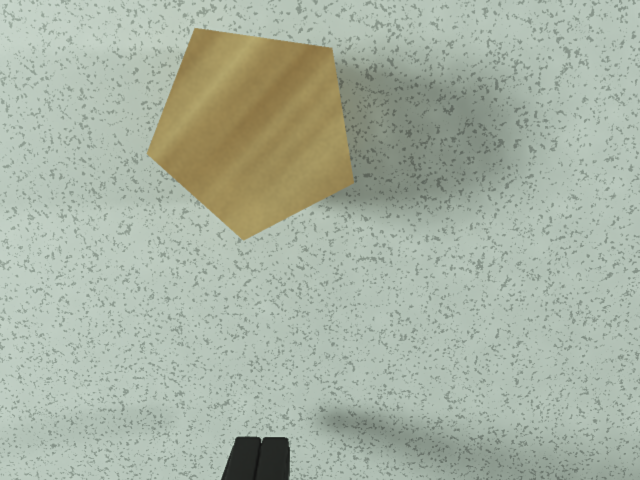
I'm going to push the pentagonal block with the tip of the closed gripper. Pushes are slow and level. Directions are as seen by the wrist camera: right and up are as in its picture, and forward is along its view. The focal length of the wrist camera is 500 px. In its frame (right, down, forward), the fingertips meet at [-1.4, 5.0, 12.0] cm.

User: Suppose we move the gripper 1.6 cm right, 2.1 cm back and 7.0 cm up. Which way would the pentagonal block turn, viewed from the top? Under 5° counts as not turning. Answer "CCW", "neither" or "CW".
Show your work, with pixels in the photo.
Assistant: The push goes from [262, 447] to [333, 136].
In the photo, it goes mostly up.
The center of mass is at [268, 127].
The push's line passes right of the center of mass.
Pushing up, right of the center of mass, turns it counterclockwise.
Answer: CCW

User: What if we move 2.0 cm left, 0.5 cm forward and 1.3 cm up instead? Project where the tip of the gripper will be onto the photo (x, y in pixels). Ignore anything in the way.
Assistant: [185, 387]
